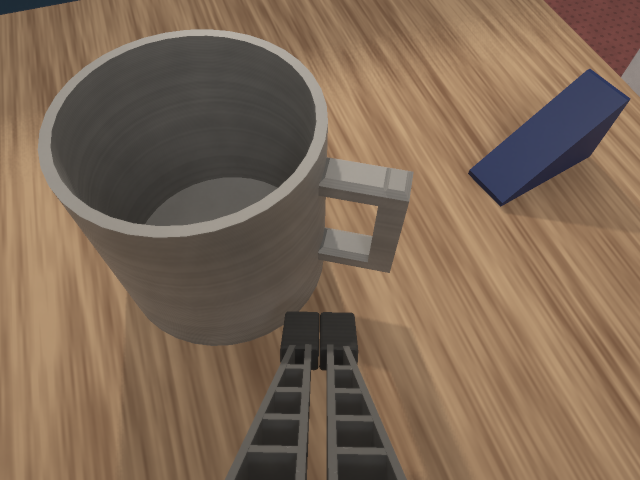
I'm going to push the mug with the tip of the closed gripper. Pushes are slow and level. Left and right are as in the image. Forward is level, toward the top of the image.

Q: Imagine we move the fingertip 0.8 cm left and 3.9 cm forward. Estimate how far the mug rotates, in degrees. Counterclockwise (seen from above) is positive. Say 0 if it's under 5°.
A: 15

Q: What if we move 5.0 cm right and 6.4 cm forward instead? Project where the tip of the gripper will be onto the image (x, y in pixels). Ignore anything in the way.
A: (447, 168)

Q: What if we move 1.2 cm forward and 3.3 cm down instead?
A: (319, 327)

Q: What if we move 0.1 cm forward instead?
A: (319, 319)

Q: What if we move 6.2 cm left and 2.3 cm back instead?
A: (111, 394)

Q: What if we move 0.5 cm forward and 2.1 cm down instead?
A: (319, 331)

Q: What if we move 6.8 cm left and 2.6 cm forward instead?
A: (125, 252)
